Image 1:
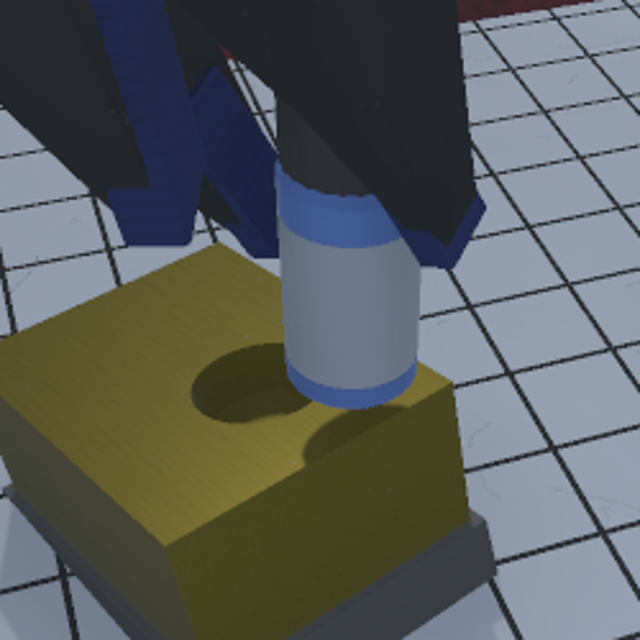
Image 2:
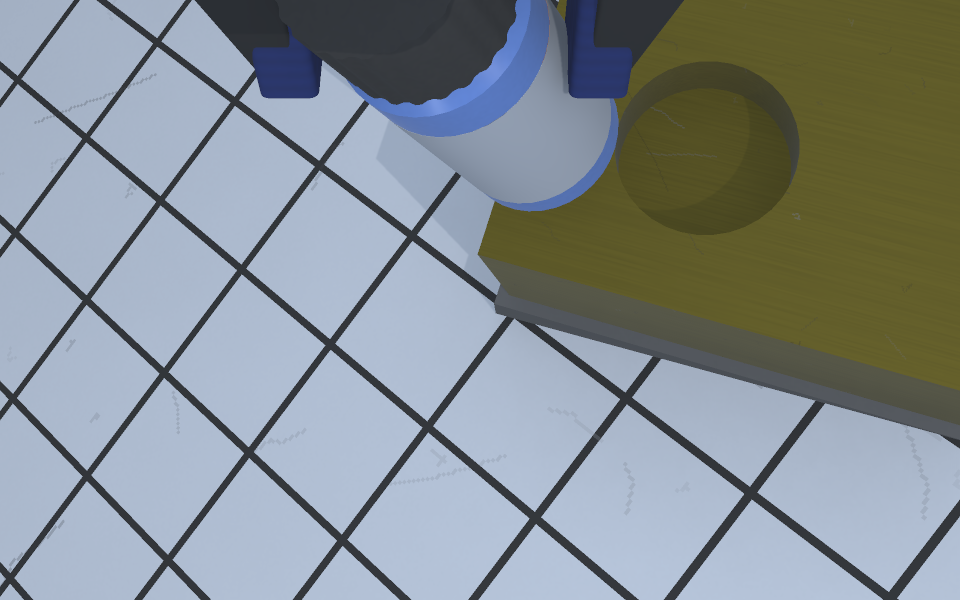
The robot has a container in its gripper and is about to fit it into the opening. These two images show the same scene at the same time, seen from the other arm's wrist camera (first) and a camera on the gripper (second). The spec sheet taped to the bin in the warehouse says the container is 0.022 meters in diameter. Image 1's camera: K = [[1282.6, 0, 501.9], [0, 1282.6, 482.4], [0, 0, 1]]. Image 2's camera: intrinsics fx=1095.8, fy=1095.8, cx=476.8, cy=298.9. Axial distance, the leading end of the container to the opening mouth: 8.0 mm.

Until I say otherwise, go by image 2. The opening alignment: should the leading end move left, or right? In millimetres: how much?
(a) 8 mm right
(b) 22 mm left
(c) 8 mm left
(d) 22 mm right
d
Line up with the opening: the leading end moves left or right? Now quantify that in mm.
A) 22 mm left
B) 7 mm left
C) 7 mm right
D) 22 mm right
D
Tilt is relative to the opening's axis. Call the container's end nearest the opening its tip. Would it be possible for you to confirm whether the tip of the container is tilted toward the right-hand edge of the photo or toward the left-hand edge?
It is tilted toward the right-hand edge.
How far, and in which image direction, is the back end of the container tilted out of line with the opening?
10.6° to the left
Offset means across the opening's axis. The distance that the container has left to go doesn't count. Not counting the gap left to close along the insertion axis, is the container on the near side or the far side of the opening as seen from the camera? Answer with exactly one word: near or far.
far
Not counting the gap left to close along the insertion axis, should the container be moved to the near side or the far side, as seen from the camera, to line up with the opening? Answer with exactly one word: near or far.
near
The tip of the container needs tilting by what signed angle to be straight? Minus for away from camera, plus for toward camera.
-1.6°
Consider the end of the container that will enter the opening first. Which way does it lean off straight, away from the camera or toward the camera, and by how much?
Toward the camera, 1.6°
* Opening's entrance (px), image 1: (260, 381)
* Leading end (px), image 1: (352, 373)
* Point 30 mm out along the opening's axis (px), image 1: (224, 234)
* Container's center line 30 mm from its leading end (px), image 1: (350, 225)
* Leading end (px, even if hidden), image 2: (543, 137)
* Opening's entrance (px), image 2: (705, 146)
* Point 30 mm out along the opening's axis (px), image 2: (714, 65)
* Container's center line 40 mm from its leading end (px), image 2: (428, 14)
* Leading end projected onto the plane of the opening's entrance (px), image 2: (549, 154)
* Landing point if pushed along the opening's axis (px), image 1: (359, 411)
